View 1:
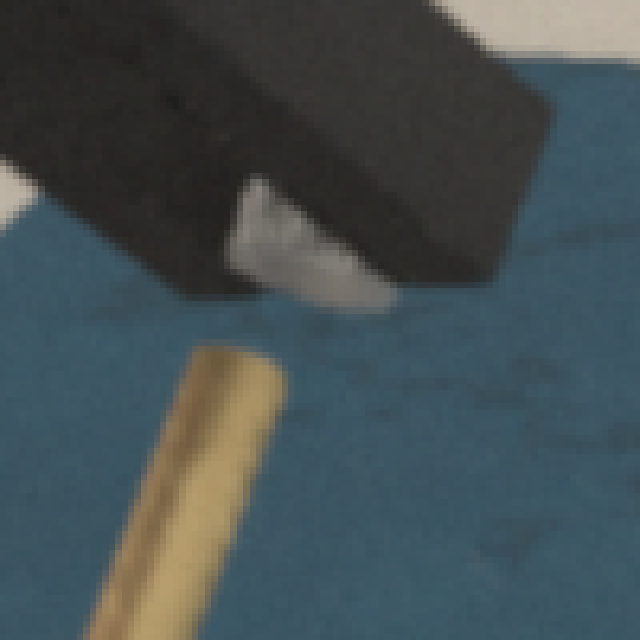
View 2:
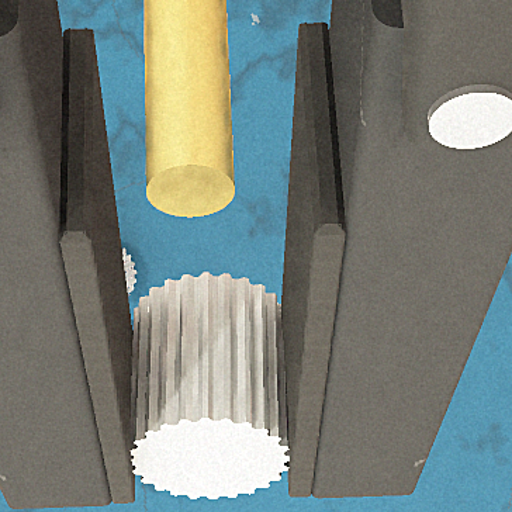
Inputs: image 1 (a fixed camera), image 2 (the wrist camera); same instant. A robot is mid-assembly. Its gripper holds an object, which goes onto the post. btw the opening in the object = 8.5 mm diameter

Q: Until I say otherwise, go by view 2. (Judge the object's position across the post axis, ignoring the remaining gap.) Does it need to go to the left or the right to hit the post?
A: left

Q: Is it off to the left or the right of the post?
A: right

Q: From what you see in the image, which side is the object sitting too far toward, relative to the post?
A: The right

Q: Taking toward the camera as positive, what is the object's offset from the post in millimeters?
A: -4.4 mm

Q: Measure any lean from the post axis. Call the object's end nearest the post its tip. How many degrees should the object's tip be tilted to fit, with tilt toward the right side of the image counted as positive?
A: -2°

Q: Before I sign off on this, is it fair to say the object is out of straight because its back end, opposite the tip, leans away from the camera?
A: No
